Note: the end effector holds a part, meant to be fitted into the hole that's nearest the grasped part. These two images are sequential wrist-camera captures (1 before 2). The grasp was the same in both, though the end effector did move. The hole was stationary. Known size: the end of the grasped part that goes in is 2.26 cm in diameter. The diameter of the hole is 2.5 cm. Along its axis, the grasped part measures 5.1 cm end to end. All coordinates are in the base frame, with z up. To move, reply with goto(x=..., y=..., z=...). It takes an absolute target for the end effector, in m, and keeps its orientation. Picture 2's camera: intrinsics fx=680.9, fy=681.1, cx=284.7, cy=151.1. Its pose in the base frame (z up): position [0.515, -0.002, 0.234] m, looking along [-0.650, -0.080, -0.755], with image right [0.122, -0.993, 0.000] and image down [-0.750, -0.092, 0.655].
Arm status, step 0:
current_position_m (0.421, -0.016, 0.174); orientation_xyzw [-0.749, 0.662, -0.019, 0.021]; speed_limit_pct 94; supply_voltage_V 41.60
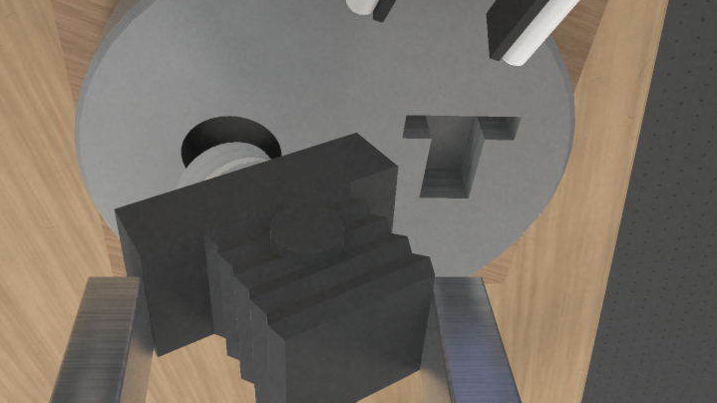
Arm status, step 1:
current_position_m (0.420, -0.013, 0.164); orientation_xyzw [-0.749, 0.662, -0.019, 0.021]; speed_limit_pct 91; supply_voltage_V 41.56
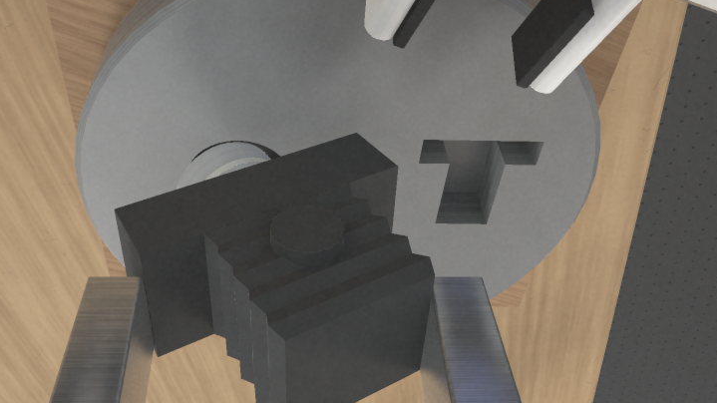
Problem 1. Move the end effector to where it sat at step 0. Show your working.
Now at (0.420, -0.013, 0.164)
Move by (0.001, -0.003, 0.010)
x: 0.420 + 0.001 = 0.421
y: -0.013 - 0.003 = -0.016
z: 0.164 + 0.010 = 0.174
Final answer: goto(x=0.421, y=-0.016, z=0.174)

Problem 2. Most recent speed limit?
91%

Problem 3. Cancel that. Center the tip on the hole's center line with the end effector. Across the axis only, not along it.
goto(x=0.408, y=-0.016, z=0.164)
